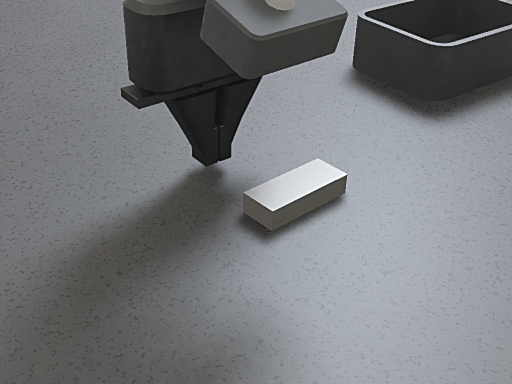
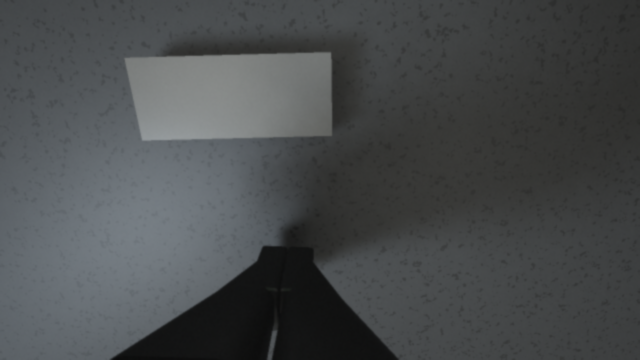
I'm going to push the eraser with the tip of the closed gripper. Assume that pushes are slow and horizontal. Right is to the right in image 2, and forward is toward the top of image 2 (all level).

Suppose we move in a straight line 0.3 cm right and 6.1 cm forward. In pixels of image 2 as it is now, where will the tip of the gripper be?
(290, 99)

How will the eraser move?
It slides, and turns counterclockwise by about 30° (seen from above).
